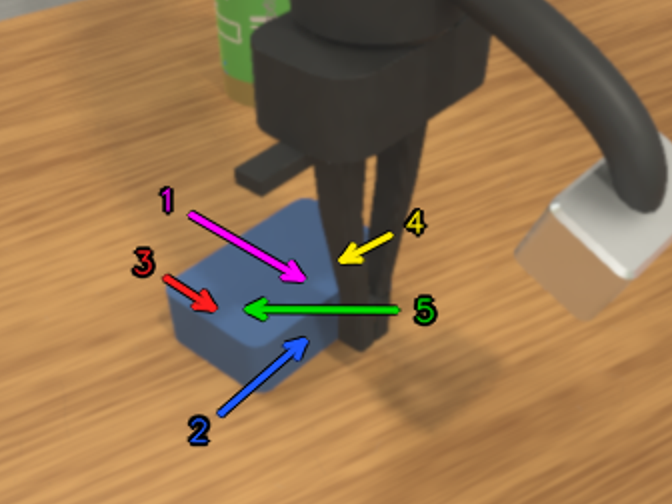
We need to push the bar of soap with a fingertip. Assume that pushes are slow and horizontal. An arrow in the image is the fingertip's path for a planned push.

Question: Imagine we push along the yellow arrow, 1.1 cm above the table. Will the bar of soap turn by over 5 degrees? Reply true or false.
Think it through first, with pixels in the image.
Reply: The push goes from [389, 235] to [342, 260].
In the image, it goes mostly left.
The center of mass is at [283, 290].
The push's line passes through the center of mass.
Pushing left, through the center of mass, slides it with almost no turn.
Answer: false
